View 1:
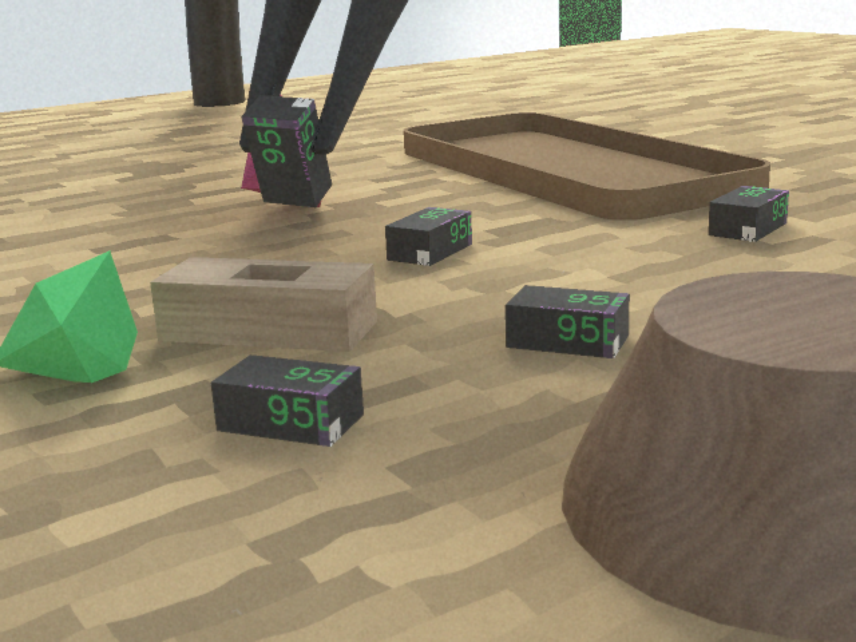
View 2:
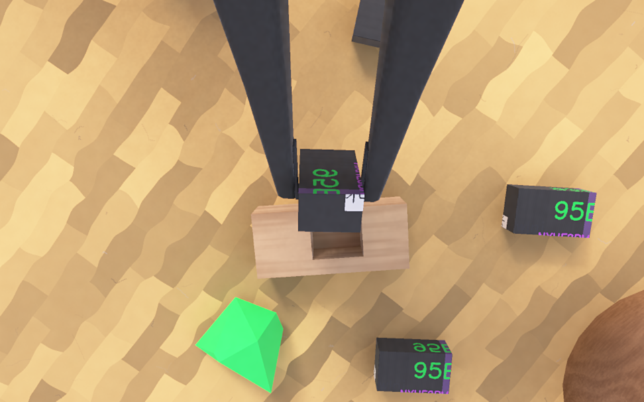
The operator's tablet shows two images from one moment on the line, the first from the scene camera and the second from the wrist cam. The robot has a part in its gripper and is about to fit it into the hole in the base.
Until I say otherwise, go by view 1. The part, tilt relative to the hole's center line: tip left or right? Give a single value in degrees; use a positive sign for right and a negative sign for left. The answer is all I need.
7

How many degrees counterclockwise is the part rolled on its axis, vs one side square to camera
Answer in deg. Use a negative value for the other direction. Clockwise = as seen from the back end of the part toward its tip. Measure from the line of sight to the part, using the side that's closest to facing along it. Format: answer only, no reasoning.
-32

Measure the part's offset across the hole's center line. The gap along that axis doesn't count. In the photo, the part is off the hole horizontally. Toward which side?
The right side

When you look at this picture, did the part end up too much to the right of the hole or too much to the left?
right

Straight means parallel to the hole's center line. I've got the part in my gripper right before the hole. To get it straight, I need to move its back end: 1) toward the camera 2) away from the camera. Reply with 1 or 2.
2

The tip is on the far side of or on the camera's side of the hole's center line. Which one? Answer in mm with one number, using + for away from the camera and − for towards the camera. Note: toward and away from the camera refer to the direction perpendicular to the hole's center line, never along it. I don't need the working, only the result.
34.3

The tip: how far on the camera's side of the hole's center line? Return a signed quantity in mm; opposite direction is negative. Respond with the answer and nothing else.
-34.3

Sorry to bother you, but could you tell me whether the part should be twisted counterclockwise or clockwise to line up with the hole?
Counterclockwise
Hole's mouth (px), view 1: (271, 272)
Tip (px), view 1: (298, 193)
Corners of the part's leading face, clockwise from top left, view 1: (280, 180), (332, 185), (316, 208), (263, 202)
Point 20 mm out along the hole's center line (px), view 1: (265, 217)
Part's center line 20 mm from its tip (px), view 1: (287, 148)
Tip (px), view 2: (326, 166)
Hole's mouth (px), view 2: (336, 240)
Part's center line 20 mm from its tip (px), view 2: (328, 189)
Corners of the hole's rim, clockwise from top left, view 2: (309, 223), (361, 220), (363, 256), (312, 259)
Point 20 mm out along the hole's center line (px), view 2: (337, 251)
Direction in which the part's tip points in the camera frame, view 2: [-0.04, -0.51, 0.86]
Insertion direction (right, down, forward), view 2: [0.00, -0.17, 0.98]
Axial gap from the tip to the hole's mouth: 19.7 mm
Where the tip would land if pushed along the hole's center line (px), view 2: (326, 162)
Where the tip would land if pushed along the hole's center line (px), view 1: (302, 244)
